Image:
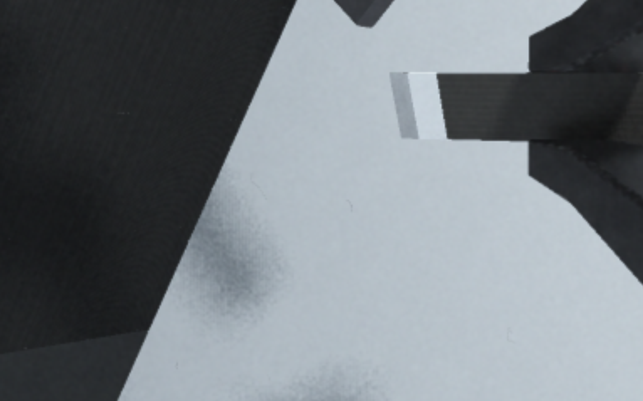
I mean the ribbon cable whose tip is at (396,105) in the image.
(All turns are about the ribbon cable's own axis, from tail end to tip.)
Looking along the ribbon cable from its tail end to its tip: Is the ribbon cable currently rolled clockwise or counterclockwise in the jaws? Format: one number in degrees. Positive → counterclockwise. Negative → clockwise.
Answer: 19
